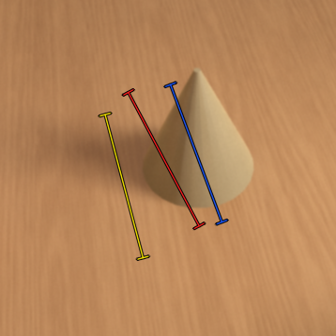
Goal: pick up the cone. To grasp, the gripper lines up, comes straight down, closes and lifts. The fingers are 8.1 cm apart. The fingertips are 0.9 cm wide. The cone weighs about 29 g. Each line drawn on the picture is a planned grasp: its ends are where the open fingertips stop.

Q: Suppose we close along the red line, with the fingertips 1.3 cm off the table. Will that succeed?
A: No
